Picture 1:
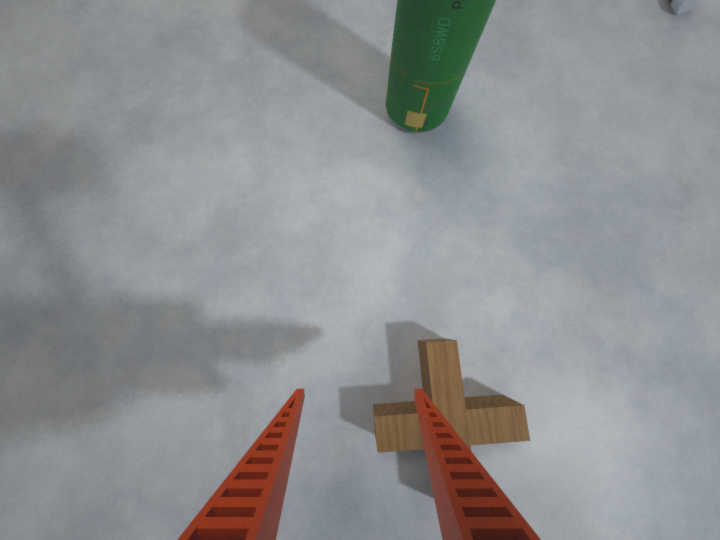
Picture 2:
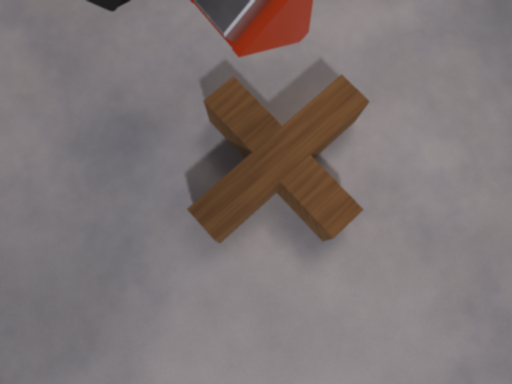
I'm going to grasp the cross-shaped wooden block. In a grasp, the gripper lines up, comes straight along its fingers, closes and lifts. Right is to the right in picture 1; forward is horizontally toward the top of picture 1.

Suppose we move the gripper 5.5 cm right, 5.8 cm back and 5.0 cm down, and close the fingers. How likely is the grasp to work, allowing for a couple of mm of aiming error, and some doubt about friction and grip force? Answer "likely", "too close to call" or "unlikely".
likely
